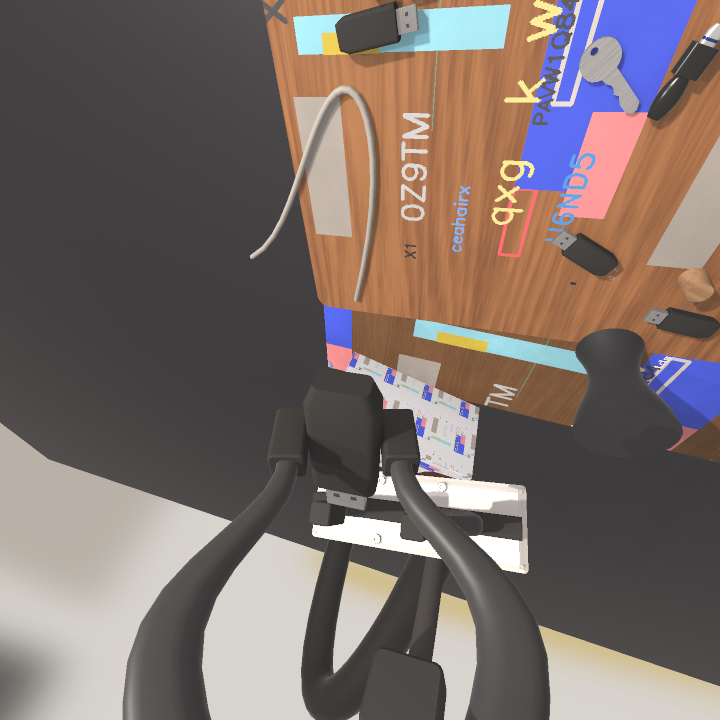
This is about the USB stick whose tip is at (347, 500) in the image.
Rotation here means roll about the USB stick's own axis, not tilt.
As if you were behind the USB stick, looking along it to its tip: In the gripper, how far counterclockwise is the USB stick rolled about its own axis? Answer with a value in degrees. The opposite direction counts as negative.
-14
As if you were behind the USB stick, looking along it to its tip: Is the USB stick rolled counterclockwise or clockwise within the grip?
Clockwise
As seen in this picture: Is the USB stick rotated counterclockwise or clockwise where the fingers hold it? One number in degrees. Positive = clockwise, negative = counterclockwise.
14
